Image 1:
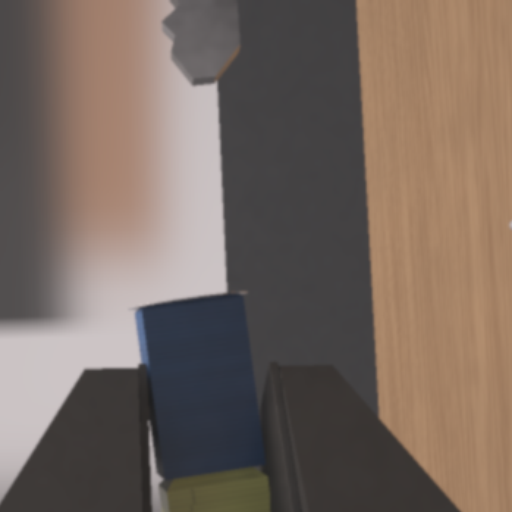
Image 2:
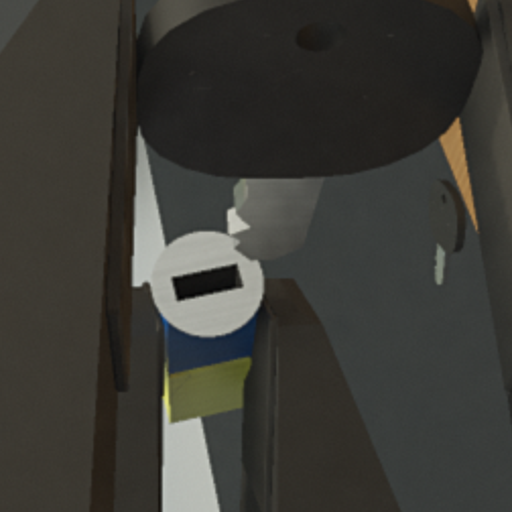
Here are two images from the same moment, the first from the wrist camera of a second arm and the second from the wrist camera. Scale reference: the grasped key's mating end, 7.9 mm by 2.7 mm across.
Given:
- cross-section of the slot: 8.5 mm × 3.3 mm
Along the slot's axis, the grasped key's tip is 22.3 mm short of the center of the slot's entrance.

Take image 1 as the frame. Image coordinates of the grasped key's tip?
(203, 81)
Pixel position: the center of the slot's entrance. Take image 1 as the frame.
(187, 301)
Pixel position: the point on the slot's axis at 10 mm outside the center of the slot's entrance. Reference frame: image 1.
(175, 213)
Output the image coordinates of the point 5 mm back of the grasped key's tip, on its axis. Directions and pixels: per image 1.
(200, 32)
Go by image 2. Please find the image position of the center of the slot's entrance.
(207, 282)
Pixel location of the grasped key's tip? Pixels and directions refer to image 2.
(260, 248)
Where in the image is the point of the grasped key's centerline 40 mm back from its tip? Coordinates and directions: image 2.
(316, 23)
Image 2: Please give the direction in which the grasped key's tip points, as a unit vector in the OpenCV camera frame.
[-0.06, 0.60, 0.80]
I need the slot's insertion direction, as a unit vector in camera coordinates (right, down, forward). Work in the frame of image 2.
[-0.01, 0.61, 0.80]
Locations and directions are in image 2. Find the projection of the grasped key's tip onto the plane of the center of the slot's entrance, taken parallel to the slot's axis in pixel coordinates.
(250, 331)
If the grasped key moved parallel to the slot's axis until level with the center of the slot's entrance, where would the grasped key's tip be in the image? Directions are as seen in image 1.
(231, 291)
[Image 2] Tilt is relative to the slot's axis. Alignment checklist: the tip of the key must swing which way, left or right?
right
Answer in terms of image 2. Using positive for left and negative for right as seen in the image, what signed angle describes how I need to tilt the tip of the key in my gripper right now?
-3°
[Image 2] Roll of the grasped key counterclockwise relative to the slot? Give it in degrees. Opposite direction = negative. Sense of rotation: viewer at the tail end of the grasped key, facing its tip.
-10
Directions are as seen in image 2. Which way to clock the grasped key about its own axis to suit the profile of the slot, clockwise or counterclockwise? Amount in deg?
Counterclockwise, 10°
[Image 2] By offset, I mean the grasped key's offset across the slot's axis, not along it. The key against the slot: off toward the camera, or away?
toward the camera
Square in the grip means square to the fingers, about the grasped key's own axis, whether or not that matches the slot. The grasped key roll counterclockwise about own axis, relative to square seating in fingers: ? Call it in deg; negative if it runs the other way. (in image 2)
+3
